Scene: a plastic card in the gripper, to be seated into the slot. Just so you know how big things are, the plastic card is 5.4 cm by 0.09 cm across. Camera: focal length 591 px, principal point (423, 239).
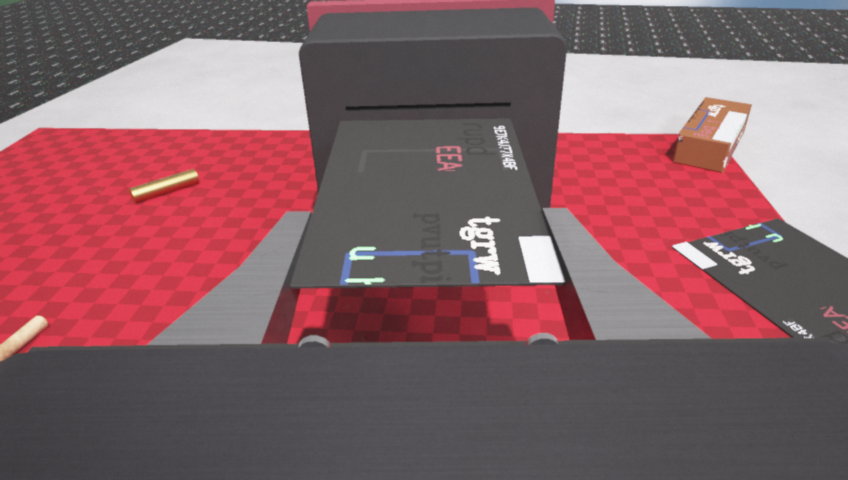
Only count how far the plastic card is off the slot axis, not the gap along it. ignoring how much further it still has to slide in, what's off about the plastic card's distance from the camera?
it's too far
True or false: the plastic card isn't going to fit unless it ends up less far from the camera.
True
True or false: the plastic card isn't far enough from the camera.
False
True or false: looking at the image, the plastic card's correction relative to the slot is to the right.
True
